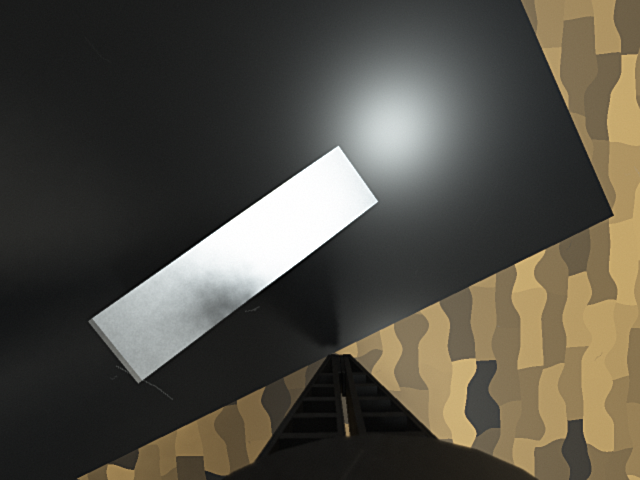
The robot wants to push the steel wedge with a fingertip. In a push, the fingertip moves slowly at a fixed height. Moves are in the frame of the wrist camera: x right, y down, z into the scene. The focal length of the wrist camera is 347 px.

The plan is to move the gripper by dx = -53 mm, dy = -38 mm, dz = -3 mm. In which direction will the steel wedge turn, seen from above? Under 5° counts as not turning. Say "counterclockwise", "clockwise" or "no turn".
no turn

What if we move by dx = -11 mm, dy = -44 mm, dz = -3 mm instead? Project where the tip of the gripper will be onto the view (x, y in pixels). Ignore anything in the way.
[314, 265]

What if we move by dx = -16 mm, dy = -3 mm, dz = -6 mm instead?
[302, 363]

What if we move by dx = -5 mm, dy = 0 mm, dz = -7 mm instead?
[329, 371]

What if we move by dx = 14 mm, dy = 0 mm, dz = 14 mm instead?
[368, 355]
